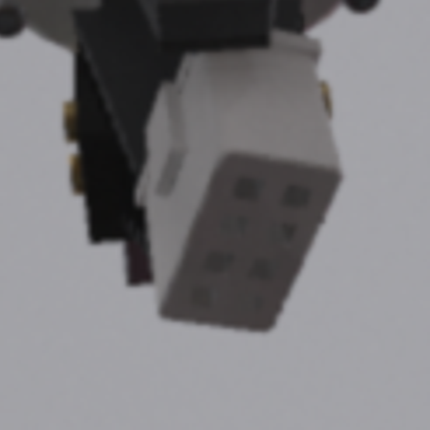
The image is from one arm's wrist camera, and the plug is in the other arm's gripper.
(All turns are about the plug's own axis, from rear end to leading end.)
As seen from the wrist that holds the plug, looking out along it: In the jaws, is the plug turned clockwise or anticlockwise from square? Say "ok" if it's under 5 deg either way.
anticlockwise
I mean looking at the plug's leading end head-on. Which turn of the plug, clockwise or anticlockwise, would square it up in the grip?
anticlockwise
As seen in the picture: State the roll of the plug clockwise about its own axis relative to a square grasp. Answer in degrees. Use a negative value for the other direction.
+19
